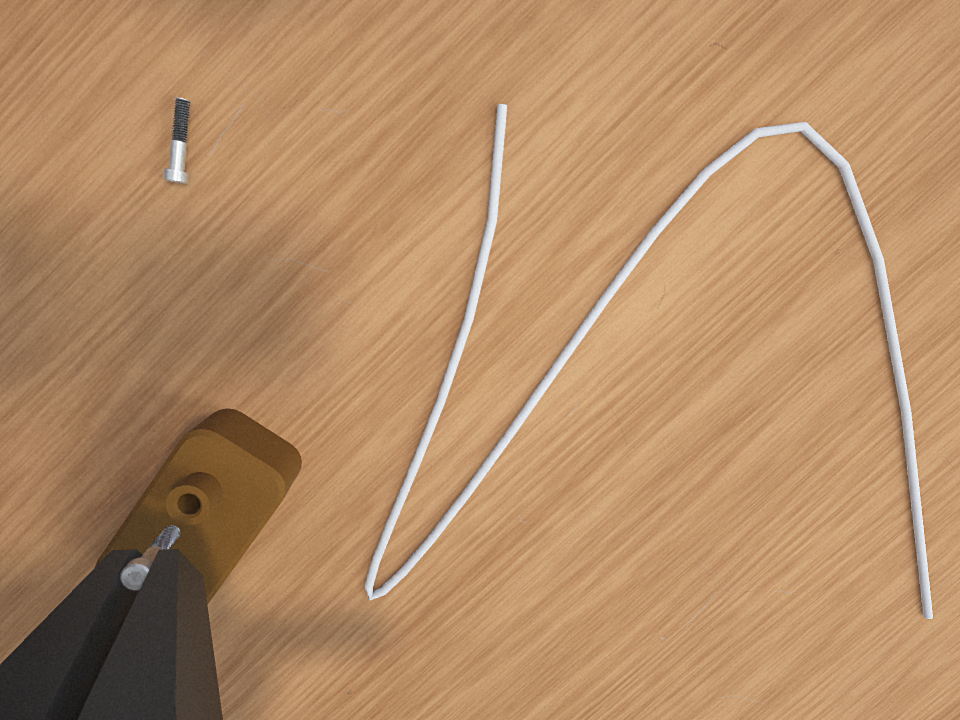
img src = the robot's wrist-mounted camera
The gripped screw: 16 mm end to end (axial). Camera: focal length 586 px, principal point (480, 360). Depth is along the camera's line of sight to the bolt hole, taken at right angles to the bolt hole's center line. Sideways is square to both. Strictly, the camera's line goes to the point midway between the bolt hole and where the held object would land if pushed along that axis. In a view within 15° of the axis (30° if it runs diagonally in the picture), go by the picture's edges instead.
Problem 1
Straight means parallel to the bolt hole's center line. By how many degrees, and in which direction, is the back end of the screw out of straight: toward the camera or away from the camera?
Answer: 4.3°, toward the camera

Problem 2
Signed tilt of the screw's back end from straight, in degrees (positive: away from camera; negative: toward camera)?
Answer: -4.3°

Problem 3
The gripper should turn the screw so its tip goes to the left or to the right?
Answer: So the tip goes to the right.

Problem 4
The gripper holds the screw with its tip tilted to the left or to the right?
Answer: The tip is tilted to the left.

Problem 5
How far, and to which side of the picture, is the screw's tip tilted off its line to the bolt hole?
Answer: 1.8° to the left

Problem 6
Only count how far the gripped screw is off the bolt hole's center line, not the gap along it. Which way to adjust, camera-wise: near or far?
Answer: Near.

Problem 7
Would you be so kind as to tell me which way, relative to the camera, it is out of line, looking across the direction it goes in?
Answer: Away from the camera
